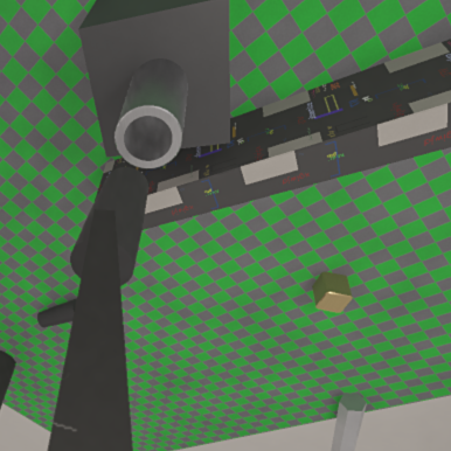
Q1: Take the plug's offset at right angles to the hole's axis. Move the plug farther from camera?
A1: No

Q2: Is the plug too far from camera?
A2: Yes

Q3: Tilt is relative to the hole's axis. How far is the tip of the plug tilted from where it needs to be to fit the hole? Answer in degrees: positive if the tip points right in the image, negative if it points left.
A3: +2.4°

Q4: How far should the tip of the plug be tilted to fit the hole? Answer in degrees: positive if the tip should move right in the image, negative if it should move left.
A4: -2.4°

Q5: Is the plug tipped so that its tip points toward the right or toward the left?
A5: Its tip points toward the right.

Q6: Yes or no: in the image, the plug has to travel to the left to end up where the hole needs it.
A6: No
